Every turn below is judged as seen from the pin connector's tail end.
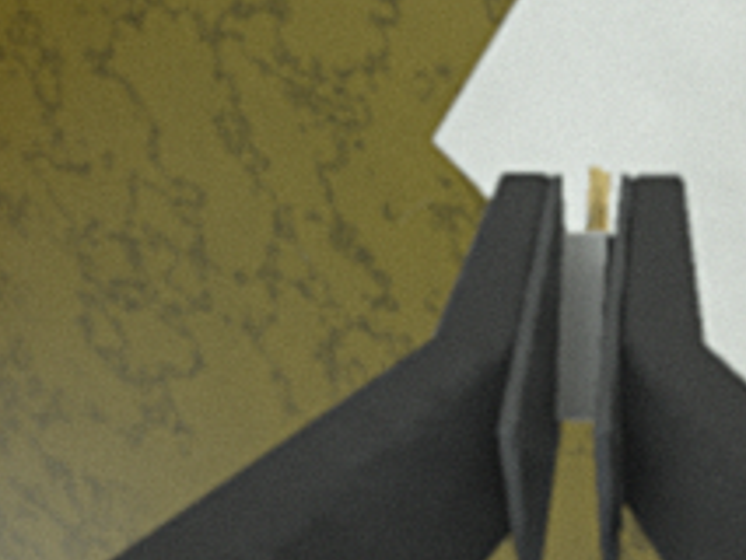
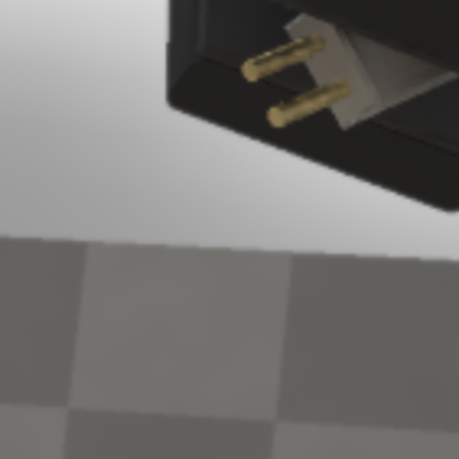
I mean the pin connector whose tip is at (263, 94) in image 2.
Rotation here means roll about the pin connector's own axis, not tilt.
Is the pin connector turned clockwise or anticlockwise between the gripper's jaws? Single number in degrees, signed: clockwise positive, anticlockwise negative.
-12
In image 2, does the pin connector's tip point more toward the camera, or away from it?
Toward
